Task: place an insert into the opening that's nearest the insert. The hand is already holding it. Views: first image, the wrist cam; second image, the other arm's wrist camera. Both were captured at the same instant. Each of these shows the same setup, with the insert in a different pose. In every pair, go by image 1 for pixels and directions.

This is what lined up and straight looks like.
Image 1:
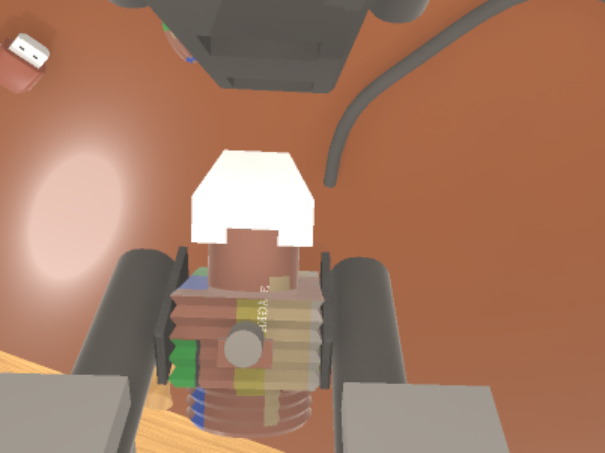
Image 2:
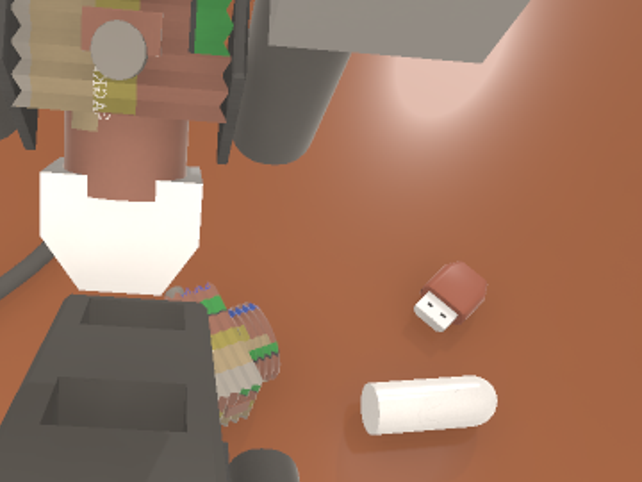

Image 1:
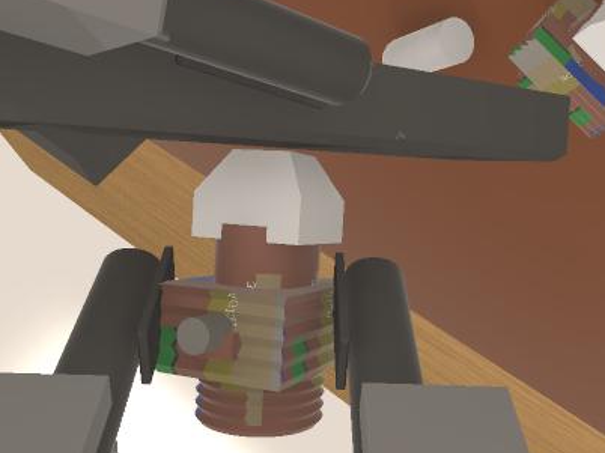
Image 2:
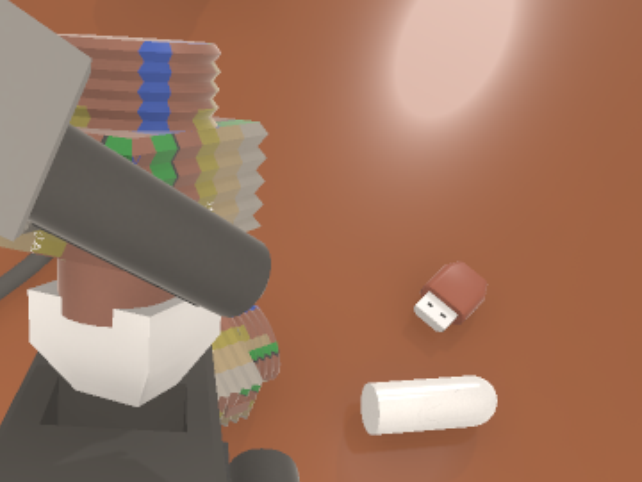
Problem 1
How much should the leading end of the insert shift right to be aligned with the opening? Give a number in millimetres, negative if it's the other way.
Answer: -2.2
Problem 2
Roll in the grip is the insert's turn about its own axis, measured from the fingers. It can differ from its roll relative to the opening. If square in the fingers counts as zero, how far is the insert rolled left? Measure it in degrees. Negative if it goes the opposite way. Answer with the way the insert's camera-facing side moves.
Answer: +24
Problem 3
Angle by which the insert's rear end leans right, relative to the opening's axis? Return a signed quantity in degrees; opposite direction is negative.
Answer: -1
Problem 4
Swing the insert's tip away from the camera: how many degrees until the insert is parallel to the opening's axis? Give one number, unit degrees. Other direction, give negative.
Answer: -2
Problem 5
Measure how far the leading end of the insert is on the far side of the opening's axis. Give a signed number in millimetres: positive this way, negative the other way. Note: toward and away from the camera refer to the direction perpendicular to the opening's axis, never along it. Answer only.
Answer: +2.9
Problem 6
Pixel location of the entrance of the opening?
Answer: (264, 143)
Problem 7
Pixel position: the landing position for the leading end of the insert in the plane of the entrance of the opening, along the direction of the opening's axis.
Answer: (275, 144)
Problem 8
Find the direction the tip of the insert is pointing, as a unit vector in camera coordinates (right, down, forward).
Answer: [0.06, -1.00, -0.05]

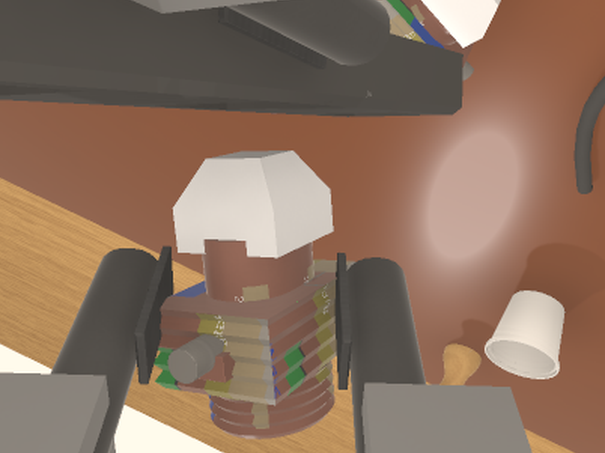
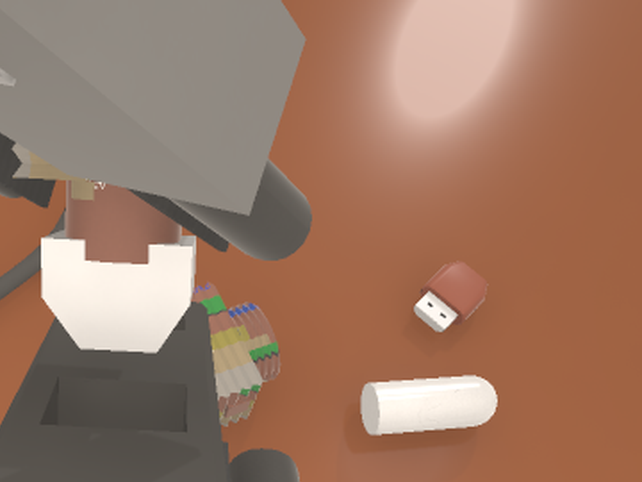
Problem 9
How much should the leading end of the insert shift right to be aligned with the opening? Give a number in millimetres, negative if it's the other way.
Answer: -2.3
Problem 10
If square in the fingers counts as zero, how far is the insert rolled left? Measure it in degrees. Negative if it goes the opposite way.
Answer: +29
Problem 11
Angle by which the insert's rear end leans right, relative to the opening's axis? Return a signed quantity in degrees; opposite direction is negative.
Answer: +4
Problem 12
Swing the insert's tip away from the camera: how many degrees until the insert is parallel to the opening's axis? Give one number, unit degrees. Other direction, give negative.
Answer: +4
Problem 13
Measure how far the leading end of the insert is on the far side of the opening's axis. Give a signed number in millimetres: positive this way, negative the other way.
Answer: +3.3
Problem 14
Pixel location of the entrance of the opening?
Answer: (237, 106)
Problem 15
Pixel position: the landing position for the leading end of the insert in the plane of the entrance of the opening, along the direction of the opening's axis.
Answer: (248, 107)
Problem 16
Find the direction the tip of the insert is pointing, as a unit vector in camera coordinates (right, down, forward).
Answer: [-0.07, -0.97, -0.22]
